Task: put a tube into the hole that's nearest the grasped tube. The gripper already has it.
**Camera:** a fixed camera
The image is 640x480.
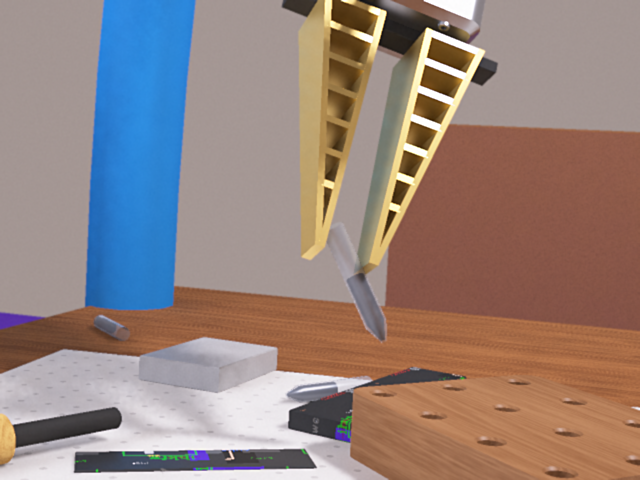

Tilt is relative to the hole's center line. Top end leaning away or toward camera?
toward

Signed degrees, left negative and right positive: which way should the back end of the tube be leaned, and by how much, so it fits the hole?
+26.5°

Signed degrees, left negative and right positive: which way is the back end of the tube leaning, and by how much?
-26.5°
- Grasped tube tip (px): (383, 341)
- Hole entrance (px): (383, 393)
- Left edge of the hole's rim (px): (371, 392)
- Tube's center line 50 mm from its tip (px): (332, 228)
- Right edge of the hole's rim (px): (394, 394)
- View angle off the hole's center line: 76.4°
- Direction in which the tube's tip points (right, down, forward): [0.41, 0.90, 0.17]
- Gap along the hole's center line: 21.3 mm
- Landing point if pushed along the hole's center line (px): (380, 394)
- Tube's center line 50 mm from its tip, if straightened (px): (391, 216)
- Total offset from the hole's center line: 1.7 mm
